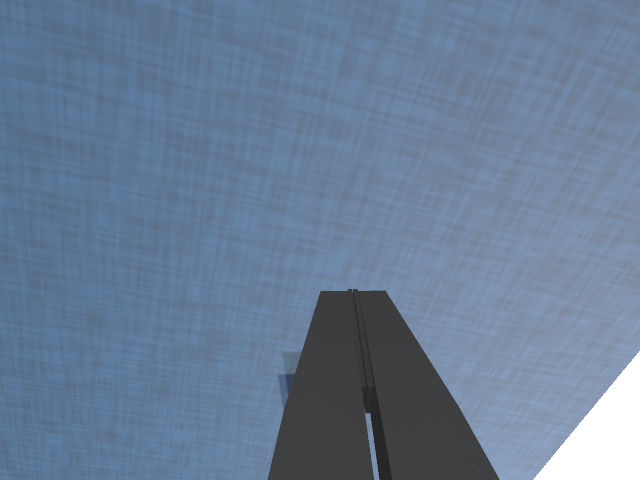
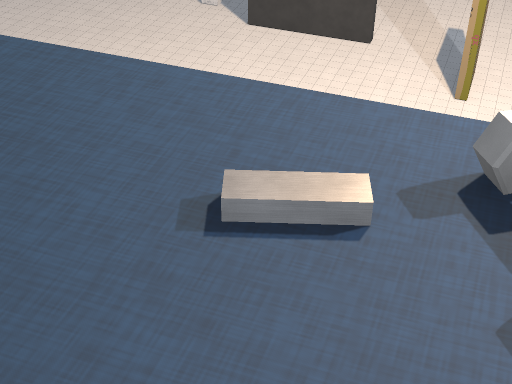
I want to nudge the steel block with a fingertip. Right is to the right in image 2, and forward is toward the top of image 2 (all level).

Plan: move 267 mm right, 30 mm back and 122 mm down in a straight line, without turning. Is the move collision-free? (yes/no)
no
